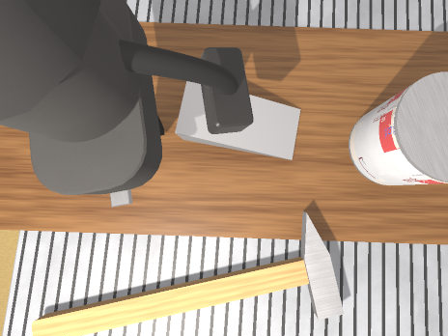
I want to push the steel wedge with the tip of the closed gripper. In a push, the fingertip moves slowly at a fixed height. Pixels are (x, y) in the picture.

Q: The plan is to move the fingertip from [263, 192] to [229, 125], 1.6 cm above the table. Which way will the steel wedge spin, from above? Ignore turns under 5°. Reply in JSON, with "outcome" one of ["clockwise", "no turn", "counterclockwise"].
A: {"outcome": "counterclockwise"}
